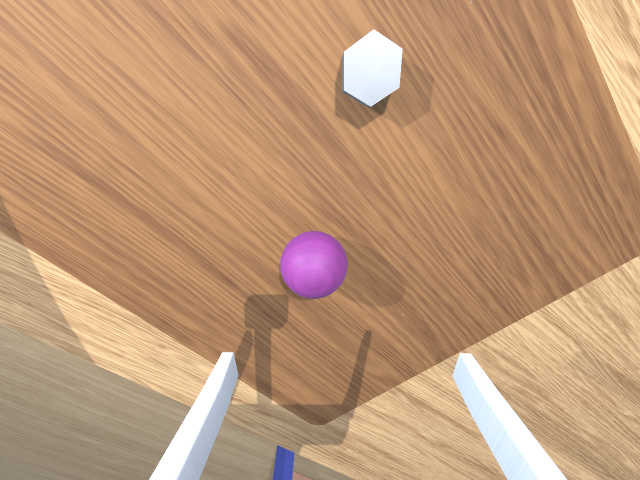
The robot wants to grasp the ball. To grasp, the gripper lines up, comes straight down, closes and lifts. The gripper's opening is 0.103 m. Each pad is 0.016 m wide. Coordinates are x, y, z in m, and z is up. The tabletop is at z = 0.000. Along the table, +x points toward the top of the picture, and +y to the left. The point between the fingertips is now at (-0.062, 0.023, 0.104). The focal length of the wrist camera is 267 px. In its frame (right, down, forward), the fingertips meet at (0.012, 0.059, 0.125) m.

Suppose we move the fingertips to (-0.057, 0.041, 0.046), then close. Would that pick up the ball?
No

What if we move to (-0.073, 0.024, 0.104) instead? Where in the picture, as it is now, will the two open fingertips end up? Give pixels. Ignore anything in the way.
(237, 379) and (448, 380)

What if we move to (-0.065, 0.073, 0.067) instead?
(172, 313) and (342, 313)
